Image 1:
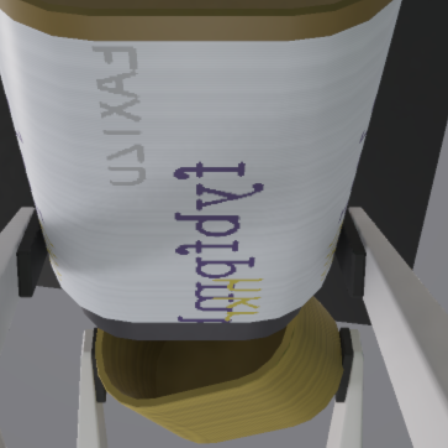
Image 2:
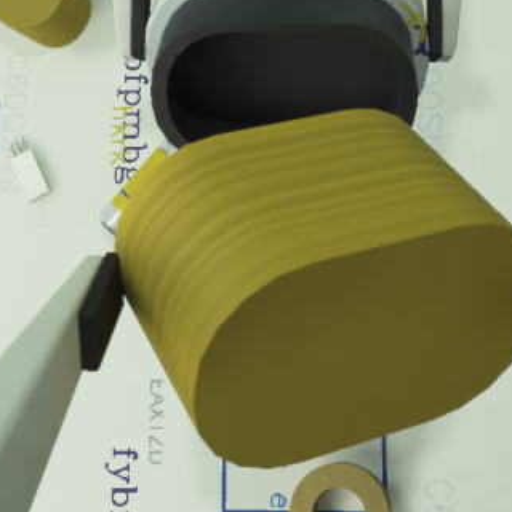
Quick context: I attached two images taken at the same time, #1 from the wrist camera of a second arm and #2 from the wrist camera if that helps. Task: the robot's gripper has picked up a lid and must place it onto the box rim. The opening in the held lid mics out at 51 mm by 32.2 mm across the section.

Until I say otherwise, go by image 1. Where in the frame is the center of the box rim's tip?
(191, 271)
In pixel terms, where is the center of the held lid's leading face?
(191, 324)
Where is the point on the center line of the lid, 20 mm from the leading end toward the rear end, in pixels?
(225, 350)
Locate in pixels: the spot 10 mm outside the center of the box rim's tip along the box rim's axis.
(191, 291)
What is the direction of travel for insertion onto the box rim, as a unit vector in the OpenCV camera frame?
[0.00, -0.59, -0.80]
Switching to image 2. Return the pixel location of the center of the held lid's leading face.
(277, 217)
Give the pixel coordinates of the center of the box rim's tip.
(284, 97)
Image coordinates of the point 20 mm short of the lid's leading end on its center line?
(332, 288)
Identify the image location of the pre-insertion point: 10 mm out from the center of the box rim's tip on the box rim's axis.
(282, 124)
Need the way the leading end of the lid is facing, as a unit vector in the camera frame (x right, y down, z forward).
[-0.44, -0.49, 0.76]
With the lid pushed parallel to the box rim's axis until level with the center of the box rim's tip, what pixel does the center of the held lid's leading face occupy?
(284, 111)
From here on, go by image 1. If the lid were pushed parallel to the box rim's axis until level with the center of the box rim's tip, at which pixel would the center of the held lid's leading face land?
(191, 258)
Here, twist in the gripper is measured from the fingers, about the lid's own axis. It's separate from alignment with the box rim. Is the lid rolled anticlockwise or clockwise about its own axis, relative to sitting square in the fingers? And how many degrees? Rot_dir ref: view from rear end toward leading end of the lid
3.8° clockwise
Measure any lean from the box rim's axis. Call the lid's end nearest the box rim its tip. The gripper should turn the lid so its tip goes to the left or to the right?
So the tip goes to the right.
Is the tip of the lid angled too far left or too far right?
Too far left
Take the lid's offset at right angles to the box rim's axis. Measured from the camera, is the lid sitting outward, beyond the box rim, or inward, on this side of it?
Outward
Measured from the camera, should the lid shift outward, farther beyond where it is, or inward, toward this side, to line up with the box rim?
Inward
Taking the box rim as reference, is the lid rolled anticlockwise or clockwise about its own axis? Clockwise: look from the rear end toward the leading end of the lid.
clockwise
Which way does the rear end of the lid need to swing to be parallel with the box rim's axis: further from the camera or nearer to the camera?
nearer
